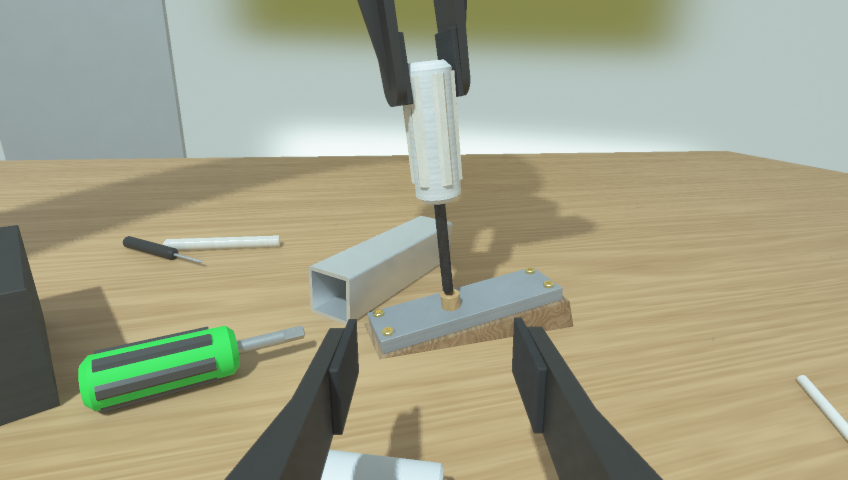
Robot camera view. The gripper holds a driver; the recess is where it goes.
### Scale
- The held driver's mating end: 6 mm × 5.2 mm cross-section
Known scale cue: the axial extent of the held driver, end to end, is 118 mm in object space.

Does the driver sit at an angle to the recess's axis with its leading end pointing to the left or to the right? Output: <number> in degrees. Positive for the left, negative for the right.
0.4
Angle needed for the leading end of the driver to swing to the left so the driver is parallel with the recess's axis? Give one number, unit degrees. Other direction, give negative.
-0.4
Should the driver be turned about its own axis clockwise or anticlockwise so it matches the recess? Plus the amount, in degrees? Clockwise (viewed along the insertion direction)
Hard to tell from this view: somewhere between 25.0° clockwise and 18.0° anticlockwise. I'd look again from closer, or from another side.
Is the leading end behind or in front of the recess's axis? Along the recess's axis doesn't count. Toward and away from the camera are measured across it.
Behind
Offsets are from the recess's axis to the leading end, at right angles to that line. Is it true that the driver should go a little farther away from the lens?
No
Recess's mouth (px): (449, 293)
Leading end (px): (448, 290)
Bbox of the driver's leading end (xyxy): [442, 288, 453, 293]
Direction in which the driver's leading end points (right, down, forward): [0.11, 0.92, 0.38]
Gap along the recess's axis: 0 mm
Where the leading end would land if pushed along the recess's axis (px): (448, 291)
